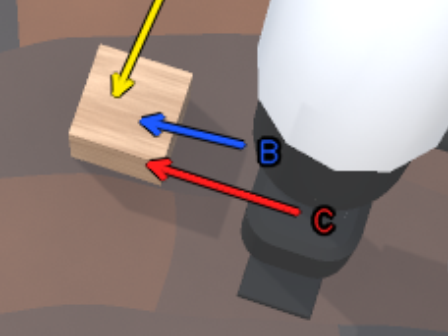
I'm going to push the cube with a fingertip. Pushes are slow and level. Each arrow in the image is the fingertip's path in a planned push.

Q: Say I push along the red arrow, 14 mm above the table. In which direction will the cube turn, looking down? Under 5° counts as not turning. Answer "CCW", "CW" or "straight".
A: CW
